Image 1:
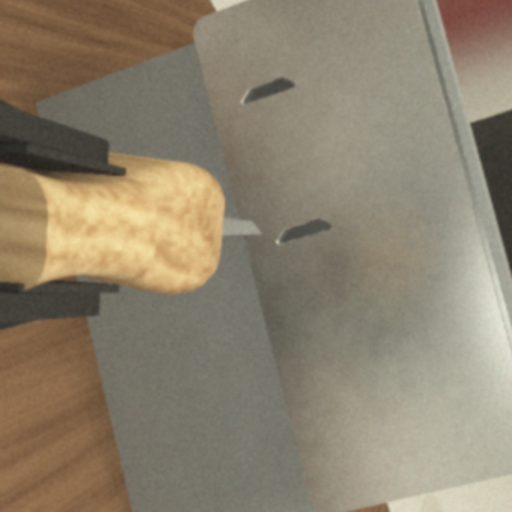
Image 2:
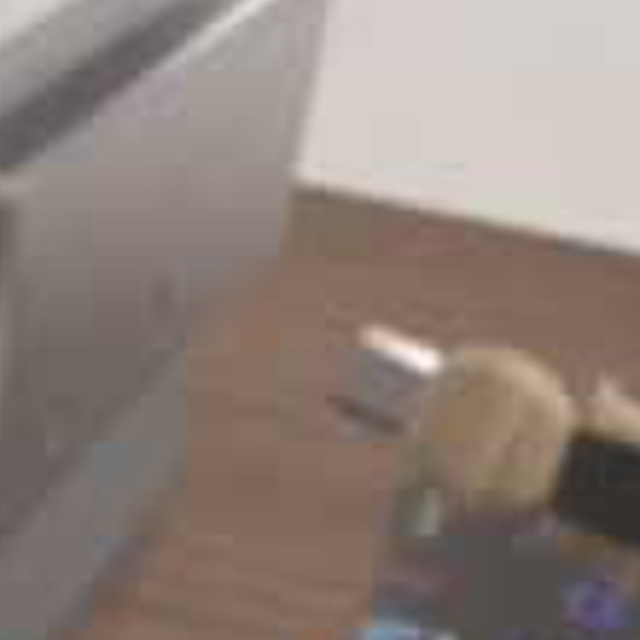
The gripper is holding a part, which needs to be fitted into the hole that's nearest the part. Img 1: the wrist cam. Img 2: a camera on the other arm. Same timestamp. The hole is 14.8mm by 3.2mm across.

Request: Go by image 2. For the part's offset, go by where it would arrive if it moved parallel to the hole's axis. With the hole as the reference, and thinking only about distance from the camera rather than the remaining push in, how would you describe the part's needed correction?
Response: Closer to the camera
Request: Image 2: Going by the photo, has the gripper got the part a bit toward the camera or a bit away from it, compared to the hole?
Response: A bit away from the camera, 1.6 mm.
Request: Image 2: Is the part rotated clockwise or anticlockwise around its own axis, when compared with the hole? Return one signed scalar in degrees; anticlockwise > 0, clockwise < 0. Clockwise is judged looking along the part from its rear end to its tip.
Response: -25
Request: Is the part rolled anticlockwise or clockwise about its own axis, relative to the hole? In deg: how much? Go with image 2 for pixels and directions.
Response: clockwise, 25°
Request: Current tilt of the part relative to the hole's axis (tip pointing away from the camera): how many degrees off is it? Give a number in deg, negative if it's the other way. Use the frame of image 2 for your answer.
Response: -7
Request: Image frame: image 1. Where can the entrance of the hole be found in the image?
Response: (303, 230)
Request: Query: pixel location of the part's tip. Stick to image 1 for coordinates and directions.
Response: (234, 224)
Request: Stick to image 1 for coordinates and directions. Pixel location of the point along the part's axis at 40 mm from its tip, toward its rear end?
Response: (46, 221)
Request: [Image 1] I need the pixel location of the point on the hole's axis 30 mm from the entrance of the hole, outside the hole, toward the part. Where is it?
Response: (237, 216)
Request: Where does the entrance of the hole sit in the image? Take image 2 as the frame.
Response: (159, 306)
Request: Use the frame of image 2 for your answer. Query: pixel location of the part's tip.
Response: (349, 365)
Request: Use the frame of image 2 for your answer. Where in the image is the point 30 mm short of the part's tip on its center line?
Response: (535, 451)
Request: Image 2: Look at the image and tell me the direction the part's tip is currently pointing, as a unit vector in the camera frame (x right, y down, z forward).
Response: [-0.88, -0.42, 0.21]
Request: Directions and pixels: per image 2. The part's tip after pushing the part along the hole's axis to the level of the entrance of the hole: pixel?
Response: (162, 306)
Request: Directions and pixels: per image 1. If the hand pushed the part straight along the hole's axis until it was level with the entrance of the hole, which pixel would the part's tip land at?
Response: (302, 236)
